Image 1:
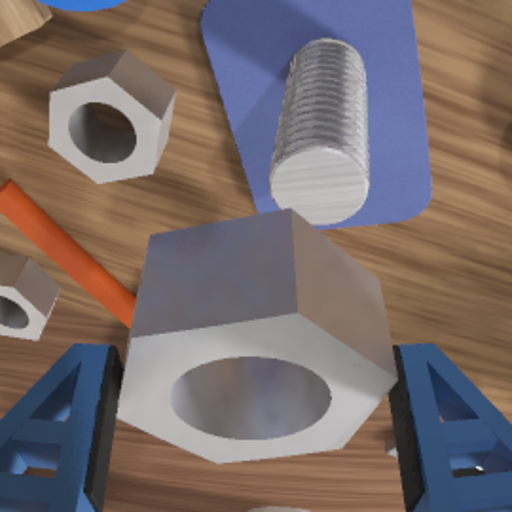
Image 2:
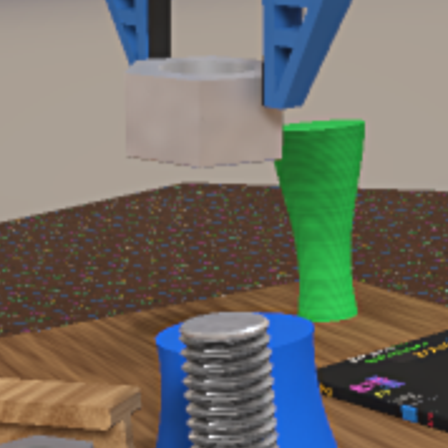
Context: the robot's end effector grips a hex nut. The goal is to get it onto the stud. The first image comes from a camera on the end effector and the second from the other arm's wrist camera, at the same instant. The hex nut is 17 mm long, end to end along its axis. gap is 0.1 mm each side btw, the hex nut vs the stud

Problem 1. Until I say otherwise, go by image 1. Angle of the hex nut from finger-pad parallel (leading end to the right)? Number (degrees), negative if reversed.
0.0
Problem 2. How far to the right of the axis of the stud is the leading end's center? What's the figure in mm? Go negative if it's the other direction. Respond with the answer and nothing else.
-8.4
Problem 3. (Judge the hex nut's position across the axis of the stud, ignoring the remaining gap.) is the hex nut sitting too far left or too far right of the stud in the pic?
too far left
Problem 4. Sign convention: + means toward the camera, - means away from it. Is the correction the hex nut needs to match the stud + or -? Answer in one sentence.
The correction is -.
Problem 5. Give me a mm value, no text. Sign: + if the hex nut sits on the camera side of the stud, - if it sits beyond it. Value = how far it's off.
6.0
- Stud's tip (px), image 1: (318, 189)
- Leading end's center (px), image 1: (250, 301)
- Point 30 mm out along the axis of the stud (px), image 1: (306, 307)
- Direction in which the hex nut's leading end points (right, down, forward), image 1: [0.00, -0.62, 0.78]
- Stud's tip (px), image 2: (223, 322)
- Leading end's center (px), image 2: (207, 149)
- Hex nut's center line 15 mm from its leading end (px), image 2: (206, 77)
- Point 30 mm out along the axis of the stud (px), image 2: (211, 181)
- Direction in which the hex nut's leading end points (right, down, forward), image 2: [-0.01, 0.92, 0.40]
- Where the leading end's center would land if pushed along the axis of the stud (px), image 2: (221, 311)
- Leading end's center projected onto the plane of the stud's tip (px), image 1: (277, 158)
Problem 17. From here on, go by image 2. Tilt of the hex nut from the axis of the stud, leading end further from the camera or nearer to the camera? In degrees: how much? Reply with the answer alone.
Further, 6.1°
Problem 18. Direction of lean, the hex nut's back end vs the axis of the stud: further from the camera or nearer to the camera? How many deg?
Nearer, 6.1°
